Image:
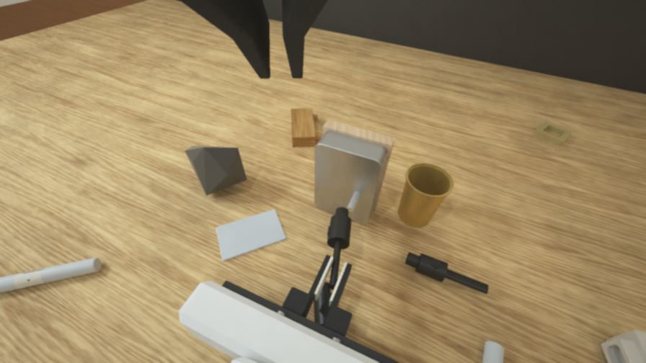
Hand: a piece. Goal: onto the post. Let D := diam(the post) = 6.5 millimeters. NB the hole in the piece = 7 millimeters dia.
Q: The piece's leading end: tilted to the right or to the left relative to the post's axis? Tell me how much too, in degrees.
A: Left, 15°
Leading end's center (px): (342, 210)
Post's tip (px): (350, 209)
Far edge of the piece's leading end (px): (340, 214)
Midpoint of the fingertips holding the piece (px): (338, 262)
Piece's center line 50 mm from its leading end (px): (335, 265)
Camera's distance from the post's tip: 23.9 cm
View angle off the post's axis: 53°
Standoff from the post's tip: 5 mm
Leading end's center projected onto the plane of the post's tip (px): (344, 206)
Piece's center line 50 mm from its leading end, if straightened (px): (318, 260)
